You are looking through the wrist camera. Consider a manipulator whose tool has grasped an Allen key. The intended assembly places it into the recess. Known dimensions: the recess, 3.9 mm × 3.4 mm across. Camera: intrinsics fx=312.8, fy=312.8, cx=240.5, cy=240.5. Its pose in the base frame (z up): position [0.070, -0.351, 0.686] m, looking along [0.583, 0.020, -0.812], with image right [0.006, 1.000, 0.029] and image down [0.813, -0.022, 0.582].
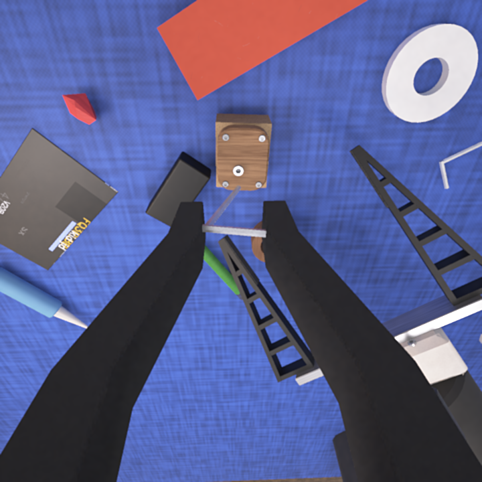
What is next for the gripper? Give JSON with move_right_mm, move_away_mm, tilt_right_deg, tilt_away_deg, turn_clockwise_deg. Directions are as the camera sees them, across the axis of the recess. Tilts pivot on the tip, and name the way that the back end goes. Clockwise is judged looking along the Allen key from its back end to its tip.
{"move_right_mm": 0.3, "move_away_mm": -2.9, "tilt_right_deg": 12, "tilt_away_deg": 13, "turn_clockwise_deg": 2}
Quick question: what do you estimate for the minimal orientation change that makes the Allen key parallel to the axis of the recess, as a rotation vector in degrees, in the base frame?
[-12, 12, 0]
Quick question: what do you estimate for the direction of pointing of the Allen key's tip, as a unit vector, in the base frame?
[0.21, 0.21, -0.95]
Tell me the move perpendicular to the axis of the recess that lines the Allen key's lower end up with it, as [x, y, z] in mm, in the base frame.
[-3.0, 0.1, 0.0]
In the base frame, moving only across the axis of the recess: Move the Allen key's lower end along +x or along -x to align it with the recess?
-x
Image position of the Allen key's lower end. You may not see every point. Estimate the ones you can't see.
[238, 187]
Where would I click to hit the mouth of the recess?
[238, 171]
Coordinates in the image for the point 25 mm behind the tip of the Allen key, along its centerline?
[230, 198]
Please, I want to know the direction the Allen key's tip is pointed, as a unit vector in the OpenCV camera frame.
[0.18, -0.39, 0.90]
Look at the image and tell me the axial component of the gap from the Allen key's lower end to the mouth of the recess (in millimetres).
18.7
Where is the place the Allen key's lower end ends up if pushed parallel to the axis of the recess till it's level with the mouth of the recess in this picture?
[238, 175]
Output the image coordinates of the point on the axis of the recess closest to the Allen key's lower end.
[239, 183]
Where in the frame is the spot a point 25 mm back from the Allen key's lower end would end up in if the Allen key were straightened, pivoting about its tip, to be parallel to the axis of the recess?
[239, 207]
